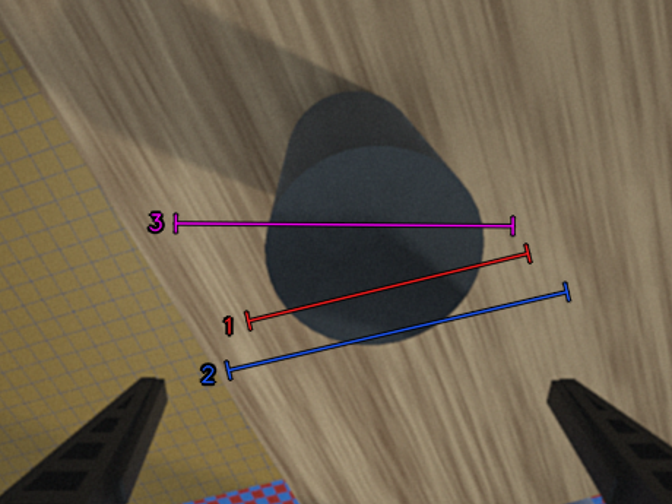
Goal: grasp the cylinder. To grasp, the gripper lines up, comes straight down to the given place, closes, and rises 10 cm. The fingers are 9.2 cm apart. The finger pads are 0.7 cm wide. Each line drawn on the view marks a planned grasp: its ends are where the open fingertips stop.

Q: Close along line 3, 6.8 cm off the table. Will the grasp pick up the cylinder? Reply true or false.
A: true
